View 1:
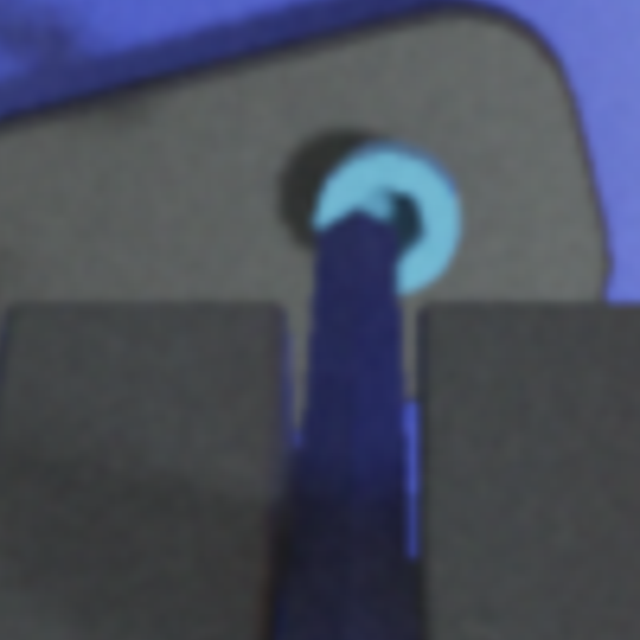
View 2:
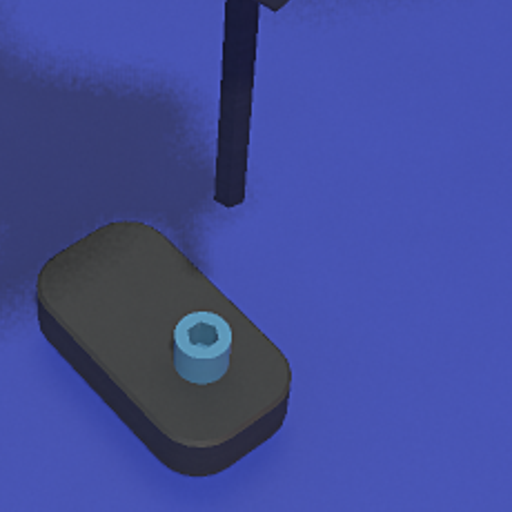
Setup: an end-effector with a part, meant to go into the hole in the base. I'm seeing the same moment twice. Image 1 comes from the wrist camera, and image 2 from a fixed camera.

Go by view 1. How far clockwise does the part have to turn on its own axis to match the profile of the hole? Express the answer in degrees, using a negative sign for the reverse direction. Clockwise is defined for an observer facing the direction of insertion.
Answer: -15
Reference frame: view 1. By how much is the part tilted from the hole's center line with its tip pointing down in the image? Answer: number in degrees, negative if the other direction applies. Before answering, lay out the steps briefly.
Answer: Tip at (357, 249)
50 mm back along its center line: (353, 505)
If it were straight, that would be at (316, 470)
The difference has a component of 35.4 px down in the image
At about 28.64 px/mm, that's 35.4 / 28.64 = 1.2 mm
Its tail end leans asin(1.2 / 50) = 1° that way, so its tip points up in the image
Answer: -1
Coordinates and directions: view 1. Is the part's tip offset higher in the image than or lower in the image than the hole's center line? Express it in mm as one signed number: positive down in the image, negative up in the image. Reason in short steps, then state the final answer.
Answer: Tip at (357, 249), hole at (387, 224)
Gap along the axis ≈ 28.7 mm
Pushed straight in, it lands at (371, 174)
Its miss has a component of 50.6 px up in the image
Scale that way ≈ 17.5 px/mm
Offset = 50.6 / 17.5 = 2.9 mm
Answer: -2.9
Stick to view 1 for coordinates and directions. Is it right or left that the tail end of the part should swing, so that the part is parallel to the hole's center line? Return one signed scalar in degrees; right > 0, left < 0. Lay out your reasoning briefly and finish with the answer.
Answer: Tip at (357, 249)
50 mm back along its center line: (353, 505)
If it were straight, that would be at (316, 470)
The difference has a component of 36.7 px right
At about 29.32 px/mm, that's 36.7 / 29.32 = 1.3 mm
Its tail end leans asin(1.3 / 50) = 1° that way, so its tip points left
Answer: -1
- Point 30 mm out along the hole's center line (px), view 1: (375, 313)
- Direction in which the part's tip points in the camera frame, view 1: [-0.02, -0.29, 0.96]
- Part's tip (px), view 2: (229, 195)
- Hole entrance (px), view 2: (203, 335)
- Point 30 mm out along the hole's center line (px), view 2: (212, 201)
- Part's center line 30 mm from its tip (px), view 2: (240, 37)
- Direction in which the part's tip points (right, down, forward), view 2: [-0.05, 0.59, 0.80]
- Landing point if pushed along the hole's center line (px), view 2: (218, 323)
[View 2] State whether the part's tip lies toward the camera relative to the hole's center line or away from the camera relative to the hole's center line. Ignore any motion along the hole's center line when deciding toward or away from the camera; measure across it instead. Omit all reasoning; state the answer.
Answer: Away
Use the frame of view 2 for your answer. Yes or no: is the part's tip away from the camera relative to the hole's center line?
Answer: Yes
